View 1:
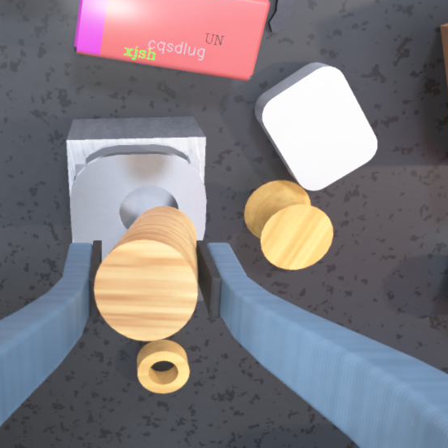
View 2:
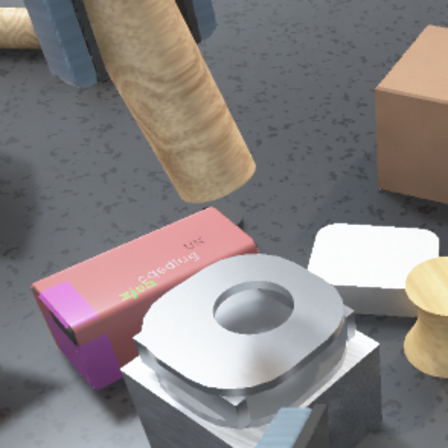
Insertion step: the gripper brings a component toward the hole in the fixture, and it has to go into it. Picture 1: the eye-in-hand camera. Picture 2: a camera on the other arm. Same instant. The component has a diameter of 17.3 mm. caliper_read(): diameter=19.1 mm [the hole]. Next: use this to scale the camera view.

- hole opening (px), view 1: (149, 213)
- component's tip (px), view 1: (163, 239)
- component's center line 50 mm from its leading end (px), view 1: (145, 289)
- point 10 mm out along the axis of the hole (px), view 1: (151, 226)
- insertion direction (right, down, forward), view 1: [0.00, -0.38, 0.92]
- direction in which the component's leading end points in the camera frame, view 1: [0.15, -0.12, 0.98]
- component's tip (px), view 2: (217, 179)
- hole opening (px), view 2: (253, 306)
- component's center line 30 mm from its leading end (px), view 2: (144, 44)
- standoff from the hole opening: 32 mm
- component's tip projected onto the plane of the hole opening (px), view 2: (240, 291)
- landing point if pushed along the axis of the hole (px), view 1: (154, 195)
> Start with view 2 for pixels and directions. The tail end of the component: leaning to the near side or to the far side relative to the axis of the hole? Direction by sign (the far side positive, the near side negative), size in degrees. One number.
8
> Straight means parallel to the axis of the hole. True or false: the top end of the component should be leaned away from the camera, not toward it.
False
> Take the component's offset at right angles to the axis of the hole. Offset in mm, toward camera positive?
-6 mm
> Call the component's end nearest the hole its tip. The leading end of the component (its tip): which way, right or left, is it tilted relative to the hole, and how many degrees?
Right, 16°
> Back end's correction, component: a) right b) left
a
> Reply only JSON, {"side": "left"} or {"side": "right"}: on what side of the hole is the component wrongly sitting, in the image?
{"side": "left"}
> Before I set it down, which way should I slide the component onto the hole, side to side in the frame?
Right
